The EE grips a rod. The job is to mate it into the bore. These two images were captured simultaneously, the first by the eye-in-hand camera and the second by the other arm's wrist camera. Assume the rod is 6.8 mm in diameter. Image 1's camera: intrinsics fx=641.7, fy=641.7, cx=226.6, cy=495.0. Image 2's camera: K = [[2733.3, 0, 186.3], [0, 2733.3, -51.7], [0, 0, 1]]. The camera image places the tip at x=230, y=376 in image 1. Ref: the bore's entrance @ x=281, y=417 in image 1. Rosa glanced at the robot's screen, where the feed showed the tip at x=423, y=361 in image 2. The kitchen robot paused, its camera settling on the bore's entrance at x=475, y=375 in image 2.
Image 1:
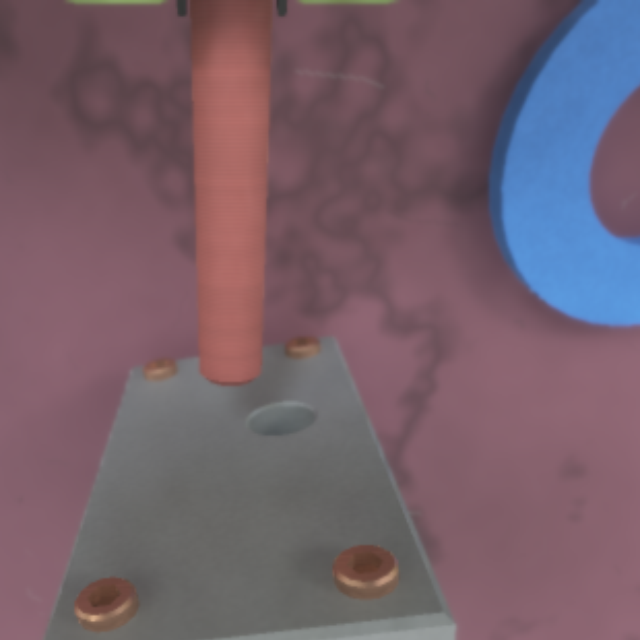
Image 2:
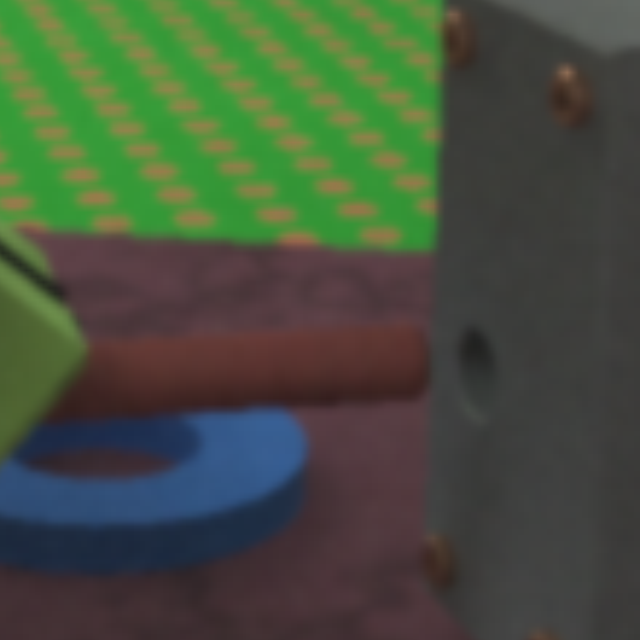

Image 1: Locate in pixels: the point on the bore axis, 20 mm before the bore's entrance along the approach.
x=258, y=246
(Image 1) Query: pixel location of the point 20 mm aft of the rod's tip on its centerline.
x=230, y=174
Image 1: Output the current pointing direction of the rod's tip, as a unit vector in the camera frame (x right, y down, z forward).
[0.00, 0.84, 0.54]
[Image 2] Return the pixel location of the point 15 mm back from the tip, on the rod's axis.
x=257, y=371
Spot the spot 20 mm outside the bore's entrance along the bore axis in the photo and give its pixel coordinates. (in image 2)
x=273, y=400
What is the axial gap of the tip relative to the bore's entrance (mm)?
8
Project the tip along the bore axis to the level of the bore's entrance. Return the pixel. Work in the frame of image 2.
x=502, y=351
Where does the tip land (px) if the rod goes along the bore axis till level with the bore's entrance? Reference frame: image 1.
x=241, y=439
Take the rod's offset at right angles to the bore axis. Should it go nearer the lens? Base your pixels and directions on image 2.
No
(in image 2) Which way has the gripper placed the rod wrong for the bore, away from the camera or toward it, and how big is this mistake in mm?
Toward the camera, 6 mm.
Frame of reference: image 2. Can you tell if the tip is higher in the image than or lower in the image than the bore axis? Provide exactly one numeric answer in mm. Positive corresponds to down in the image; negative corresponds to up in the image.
-2
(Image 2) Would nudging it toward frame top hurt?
Yes
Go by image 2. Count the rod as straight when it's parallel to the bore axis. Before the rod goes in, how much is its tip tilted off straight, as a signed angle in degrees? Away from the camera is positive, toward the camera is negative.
-9°
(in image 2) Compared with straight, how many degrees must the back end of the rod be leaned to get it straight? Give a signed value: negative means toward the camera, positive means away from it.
-9°
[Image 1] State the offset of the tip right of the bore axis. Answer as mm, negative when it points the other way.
-5
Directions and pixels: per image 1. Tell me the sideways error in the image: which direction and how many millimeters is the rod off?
Left, 5 mm
